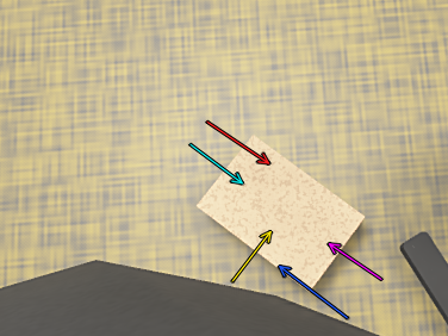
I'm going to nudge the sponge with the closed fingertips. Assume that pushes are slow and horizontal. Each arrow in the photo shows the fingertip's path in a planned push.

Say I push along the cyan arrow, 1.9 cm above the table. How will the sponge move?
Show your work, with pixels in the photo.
The push goes from [190, 144] to [241, 183].
In the photo, it goes mostly right.
The center of mass is at [282, 214].
The push's line passes through the center of mass.
Pushing right, through the center of mass, slides it with almost no turn.
Answer: It slides along with almost no turn.
